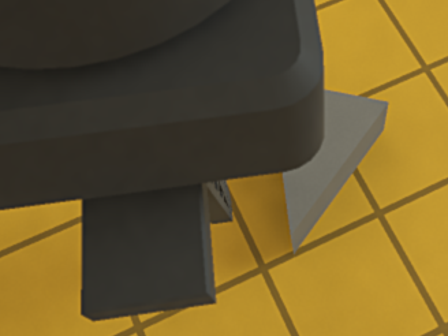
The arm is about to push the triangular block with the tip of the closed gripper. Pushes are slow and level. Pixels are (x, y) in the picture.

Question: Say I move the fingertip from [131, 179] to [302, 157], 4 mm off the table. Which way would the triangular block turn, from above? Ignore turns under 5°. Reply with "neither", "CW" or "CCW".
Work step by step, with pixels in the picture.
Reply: In the picture, it goes mostly right.
The center of mass is at [317, 148]. Projected to the push's height, it's at [317, 155].
The push's line passes through the center of mass.
Pushing right, through the center of mass, slides it with almost no turn.
Answer: neither
